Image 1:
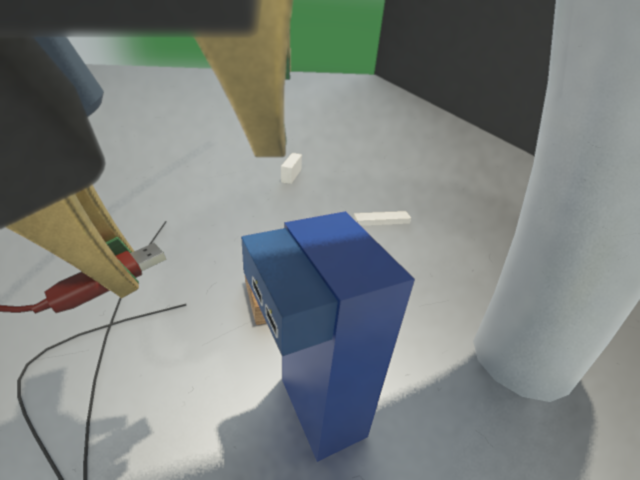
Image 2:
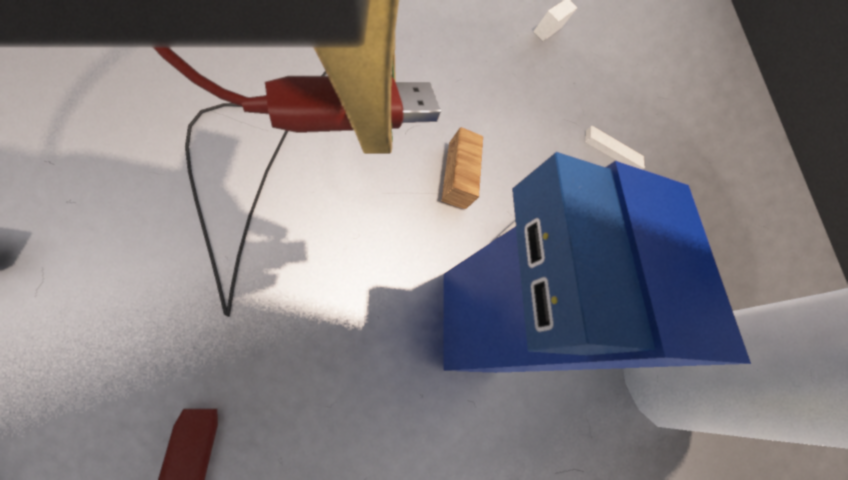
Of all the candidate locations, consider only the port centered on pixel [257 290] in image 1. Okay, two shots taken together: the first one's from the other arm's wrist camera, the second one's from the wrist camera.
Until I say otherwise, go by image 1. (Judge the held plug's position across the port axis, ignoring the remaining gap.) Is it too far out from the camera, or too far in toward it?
Too far out from the camera, 28 mm.
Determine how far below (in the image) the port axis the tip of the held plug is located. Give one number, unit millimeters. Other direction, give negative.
-28
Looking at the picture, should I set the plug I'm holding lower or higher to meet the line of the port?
lower
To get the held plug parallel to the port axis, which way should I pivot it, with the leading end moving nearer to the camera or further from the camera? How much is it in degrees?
nearer, 8°
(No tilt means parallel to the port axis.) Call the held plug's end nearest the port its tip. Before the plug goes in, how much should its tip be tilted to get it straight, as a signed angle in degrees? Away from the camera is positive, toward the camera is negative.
-8°
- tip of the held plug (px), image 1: (160, 250)
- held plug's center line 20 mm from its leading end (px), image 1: (117, 270)
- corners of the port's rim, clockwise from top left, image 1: (252, 277), (261, 295), (261, 304), (253, 286)
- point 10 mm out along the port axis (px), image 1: (234, 296)
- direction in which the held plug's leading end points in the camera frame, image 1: [0.74, -0.44, 0.51]
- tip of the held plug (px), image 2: (434, 102)
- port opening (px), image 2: (534, 242)
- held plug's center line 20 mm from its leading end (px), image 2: (369, 103)
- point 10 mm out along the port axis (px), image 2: (506, 237)
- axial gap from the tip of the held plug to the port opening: 35 mm
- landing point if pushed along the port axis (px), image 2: (529, 133)
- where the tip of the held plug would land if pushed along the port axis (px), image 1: (234, 236)
